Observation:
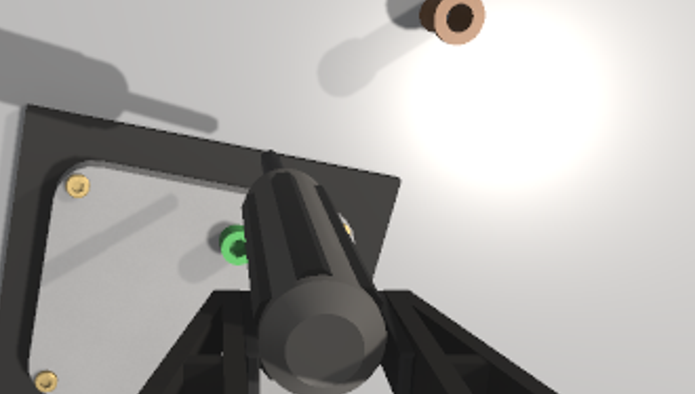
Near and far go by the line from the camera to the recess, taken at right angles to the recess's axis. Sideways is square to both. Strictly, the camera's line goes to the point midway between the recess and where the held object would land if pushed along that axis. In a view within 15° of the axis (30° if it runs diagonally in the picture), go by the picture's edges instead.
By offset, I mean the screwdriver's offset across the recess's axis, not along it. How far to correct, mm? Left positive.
17 mm
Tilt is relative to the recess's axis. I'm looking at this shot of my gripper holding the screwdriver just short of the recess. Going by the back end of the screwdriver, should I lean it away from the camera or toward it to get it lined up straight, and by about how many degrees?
Away from the camera, 3.8°
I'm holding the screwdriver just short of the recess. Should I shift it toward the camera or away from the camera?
I should shift it away from the camera.
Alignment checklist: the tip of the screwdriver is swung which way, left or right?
right
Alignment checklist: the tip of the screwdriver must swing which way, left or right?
left
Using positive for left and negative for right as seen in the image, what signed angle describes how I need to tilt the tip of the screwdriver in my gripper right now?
4.7°
